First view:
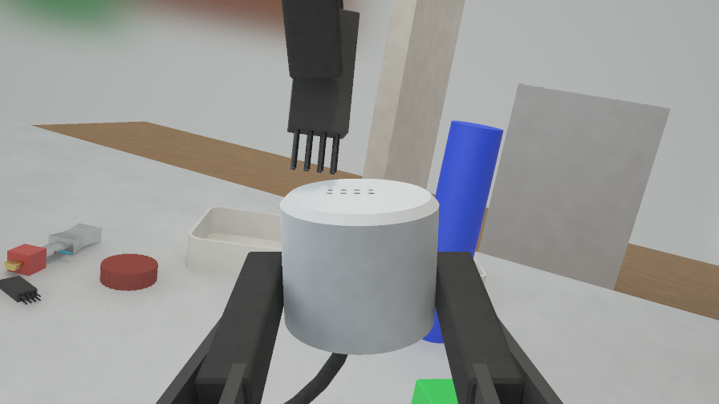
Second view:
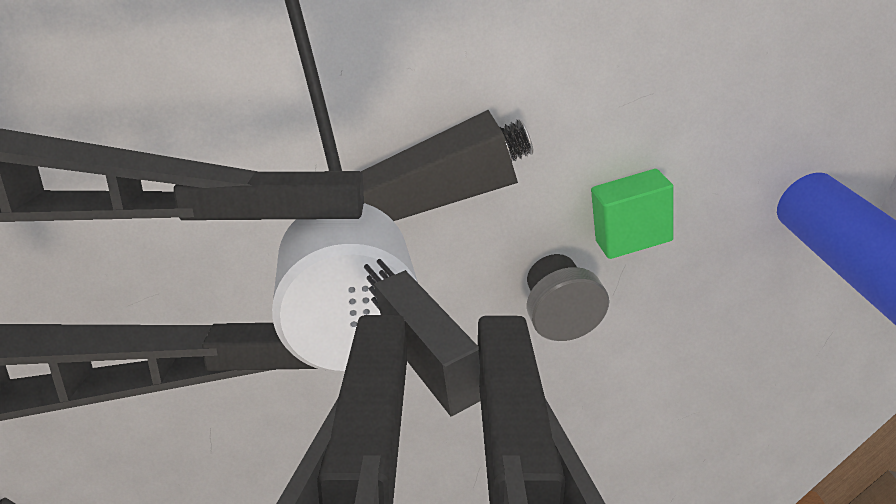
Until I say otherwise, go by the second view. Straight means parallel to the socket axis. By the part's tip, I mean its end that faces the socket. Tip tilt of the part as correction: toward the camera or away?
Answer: As correction, the tip should be tilted 7° away from the camera.

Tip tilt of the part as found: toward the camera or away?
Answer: As found, the tip is tilted 7° toward the camera.

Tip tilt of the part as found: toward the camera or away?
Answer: As found, the tip is tilted 7° toward the camera.

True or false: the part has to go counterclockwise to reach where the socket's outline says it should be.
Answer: False.

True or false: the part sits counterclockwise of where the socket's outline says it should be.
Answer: True.

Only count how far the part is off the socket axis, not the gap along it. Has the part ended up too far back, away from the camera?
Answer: No

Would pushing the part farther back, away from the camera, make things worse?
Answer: No

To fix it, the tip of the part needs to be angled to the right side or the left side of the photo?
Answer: It needs to be angled to the right side.

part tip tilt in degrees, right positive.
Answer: -19

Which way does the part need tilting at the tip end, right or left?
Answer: Right

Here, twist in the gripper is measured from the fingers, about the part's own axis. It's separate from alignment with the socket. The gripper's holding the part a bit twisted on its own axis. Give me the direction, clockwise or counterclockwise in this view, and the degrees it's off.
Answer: Counterclockwise, 8°

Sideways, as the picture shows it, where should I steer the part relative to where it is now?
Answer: Further left

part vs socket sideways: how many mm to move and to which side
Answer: 3.8 mm, left
